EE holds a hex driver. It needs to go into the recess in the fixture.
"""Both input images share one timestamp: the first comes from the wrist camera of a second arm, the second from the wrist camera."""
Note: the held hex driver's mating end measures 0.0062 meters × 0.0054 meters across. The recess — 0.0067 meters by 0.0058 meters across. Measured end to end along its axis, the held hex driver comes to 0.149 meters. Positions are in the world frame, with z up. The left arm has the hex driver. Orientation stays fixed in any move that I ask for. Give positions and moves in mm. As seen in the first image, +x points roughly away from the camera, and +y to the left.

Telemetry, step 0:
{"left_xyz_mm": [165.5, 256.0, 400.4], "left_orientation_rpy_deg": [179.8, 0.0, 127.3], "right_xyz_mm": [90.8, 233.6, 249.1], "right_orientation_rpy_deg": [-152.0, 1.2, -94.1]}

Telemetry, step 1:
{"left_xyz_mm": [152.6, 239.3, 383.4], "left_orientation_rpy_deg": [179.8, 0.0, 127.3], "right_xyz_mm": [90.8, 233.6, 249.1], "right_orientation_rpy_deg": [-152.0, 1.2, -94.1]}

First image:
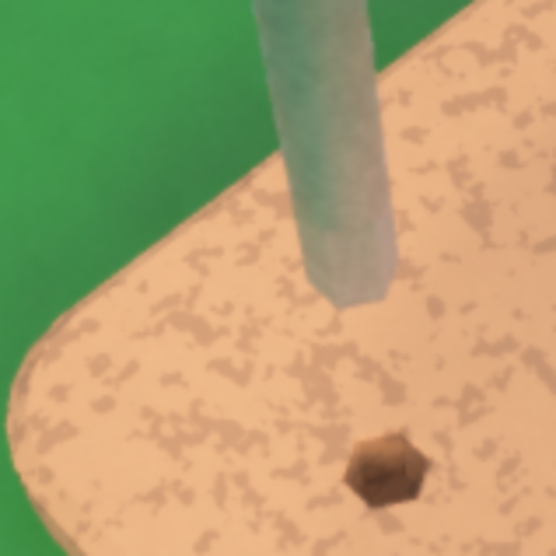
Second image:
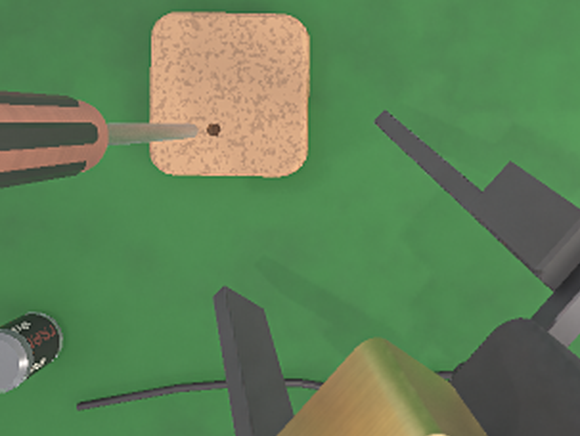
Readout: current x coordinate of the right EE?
90.8 mm
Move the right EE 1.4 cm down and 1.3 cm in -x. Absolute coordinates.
[77.8, 233.6, 235.1]
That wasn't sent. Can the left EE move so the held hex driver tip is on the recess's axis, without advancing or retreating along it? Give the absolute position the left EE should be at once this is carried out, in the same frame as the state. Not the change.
[152.4, 239.2, 383.4]
